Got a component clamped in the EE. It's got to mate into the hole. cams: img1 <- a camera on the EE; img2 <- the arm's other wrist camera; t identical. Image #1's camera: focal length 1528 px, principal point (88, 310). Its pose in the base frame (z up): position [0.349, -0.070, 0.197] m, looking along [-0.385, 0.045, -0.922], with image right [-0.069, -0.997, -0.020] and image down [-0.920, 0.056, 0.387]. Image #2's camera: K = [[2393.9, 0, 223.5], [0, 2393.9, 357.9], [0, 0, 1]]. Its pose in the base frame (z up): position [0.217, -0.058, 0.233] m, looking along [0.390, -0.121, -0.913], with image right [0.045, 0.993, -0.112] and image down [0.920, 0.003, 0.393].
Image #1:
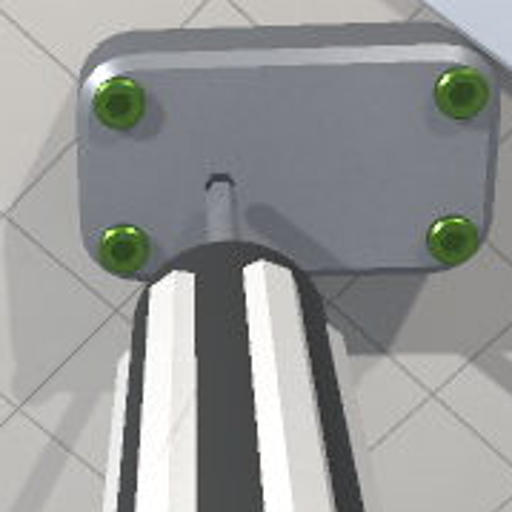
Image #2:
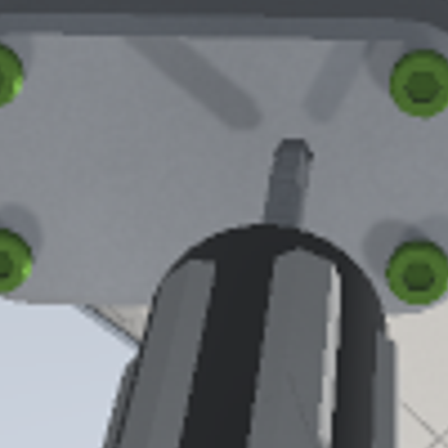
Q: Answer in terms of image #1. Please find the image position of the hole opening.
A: (220, 186)

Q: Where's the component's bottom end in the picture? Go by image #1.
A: (221, 194)

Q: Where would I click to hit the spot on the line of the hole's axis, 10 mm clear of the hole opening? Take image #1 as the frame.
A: (225, 212)

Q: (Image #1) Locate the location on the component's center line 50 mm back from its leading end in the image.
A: (231, 364)

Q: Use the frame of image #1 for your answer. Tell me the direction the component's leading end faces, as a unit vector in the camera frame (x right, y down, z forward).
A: [0.06, -0.39, 0.92]

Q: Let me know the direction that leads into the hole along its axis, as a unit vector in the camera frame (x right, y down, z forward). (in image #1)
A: [0.02, -0.39, 0.92]

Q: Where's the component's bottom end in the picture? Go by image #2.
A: (291, 165)

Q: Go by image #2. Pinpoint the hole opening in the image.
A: (293, 155)

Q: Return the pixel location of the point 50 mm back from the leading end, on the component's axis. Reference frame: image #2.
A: (261, 377)

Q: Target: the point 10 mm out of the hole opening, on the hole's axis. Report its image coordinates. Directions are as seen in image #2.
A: (284, 190)

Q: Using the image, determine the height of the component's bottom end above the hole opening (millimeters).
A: 3 mm

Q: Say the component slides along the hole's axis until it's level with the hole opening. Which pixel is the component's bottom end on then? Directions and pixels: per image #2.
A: (293, 155)

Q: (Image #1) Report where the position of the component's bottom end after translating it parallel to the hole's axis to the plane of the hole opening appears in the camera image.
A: (219, 186)

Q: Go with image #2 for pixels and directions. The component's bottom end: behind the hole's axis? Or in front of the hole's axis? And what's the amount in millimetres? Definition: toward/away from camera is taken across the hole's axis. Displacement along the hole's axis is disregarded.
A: 0 mm

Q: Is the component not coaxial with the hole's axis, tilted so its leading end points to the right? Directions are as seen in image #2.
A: no

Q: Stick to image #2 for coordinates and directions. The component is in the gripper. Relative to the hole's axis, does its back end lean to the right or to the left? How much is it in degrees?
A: right, 2.3 degrees
